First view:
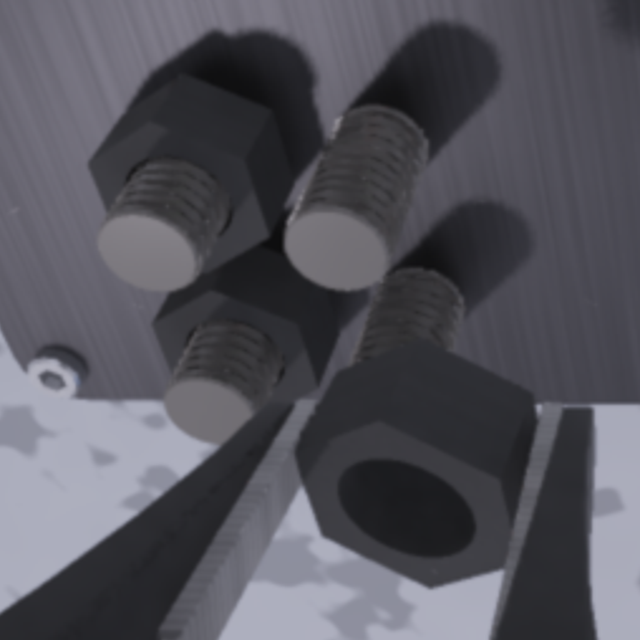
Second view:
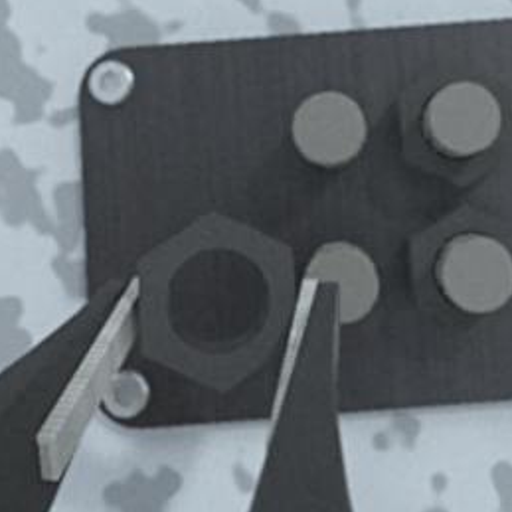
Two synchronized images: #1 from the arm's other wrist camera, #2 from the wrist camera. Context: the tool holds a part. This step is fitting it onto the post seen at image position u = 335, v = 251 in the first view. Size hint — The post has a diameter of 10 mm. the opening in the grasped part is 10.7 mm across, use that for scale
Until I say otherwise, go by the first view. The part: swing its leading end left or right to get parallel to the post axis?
Left
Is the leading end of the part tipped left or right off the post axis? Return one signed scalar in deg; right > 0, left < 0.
6
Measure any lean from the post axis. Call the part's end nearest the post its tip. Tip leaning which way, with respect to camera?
Toward the camera.
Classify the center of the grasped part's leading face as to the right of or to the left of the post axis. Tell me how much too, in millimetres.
13.3 mm right
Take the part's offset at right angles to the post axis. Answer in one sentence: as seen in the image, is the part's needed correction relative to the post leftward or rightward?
Its needed correction is leftward.
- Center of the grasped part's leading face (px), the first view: [445, 421]
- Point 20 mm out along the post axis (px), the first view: [263, 420]
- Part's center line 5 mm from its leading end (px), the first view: [422, 471]
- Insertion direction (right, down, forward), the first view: [0.13, -0.56, 0.82]
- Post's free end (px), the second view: [341, 286]
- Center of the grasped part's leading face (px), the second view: [218, 293]
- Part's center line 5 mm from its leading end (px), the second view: [218, 297]
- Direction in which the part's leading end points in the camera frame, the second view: [-0.12, 0.14, 0.98]
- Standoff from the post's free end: 18.0 mm
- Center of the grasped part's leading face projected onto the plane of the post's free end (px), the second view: [234, 278]
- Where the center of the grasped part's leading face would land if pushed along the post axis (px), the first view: [488, 268]
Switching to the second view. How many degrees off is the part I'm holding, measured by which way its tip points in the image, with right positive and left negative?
-7°
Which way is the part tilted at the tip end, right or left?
Left
